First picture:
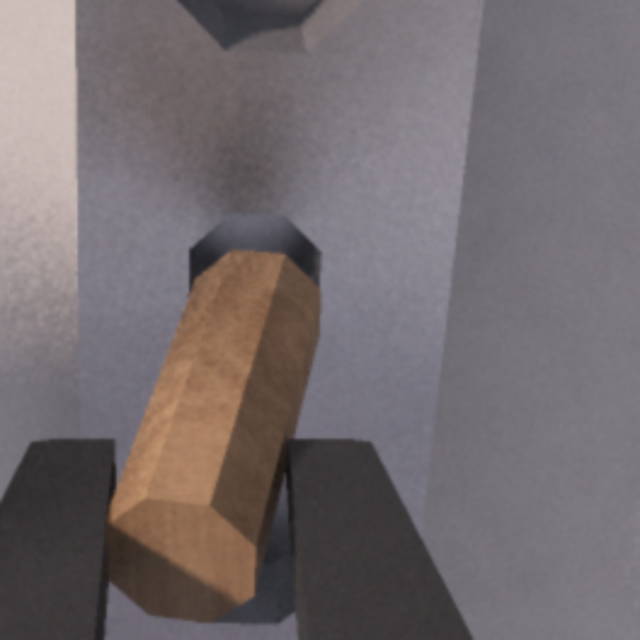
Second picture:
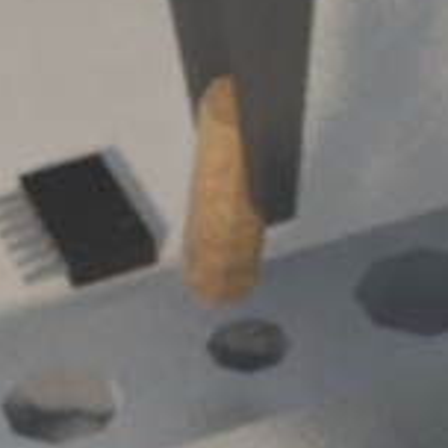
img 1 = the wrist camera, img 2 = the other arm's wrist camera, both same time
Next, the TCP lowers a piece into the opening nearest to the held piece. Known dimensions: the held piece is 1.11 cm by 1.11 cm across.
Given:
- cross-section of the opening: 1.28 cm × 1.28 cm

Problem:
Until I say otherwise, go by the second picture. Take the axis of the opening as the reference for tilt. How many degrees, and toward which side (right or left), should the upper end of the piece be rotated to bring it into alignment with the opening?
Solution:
10° to the left
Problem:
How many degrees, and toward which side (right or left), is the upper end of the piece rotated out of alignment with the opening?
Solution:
10° to the right
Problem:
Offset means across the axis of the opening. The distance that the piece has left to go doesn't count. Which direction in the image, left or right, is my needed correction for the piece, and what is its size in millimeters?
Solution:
Right, 3.8 mm
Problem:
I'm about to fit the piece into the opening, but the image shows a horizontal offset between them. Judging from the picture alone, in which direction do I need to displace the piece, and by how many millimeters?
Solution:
Right, 3.8 mm.
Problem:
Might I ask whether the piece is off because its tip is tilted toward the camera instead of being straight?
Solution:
No
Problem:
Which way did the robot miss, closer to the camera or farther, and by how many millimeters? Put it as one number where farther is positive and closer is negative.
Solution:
-1.6 mm
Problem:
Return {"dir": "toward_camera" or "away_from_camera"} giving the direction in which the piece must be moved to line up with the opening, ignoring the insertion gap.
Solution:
{"dir": "away_from_camera"}
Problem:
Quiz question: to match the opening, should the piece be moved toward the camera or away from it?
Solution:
Away from it
